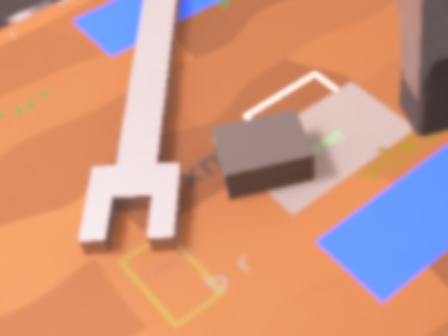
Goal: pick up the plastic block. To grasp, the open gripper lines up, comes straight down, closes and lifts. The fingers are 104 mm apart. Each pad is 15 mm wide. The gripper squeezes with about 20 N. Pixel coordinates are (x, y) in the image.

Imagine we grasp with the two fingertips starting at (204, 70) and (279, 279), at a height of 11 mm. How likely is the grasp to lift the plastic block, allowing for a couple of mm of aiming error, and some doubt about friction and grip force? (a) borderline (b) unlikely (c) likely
a
